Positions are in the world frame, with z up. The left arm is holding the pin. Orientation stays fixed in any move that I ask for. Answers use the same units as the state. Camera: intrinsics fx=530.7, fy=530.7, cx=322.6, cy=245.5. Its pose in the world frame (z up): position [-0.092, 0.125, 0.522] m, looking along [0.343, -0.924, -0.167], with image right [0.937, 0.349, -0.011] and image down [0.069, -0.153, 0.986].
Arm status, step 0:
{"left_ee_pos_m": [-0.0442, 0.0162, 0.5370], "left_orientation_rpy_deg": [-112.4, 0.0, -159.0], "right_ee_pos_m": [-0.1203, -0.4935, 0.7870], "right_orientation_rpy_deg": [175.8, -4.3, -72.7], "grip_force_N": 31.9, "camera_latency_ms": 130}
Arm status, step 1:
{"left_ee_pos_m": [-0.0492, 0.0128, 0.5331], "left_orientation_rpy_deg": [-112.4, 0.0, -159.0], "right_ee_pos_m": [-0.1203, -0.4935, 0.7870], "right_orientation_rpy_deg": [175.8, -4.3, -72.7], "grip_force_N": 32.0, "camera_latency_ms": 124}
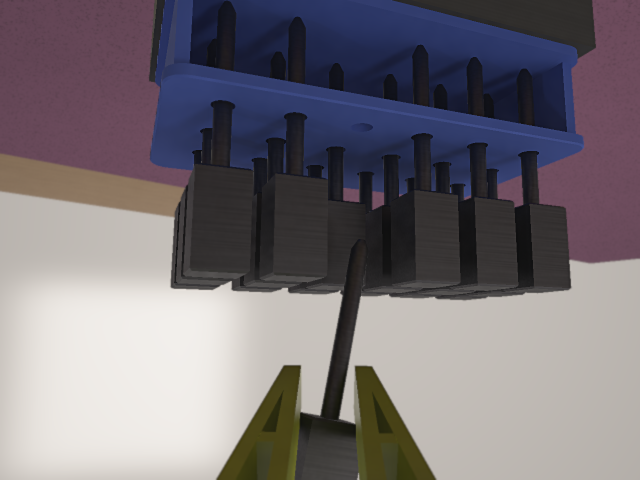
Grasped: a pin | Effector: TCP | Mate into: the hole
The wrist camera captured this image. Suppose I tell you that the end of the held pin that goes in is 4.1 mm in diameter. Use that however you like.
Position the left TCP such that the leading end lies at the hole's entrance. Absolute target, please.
[-0.0492, 0.0128, 0.5059]
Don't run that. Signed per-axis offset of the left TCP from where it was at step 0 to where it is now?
[-0.0050, -0.0034, -0.0039]
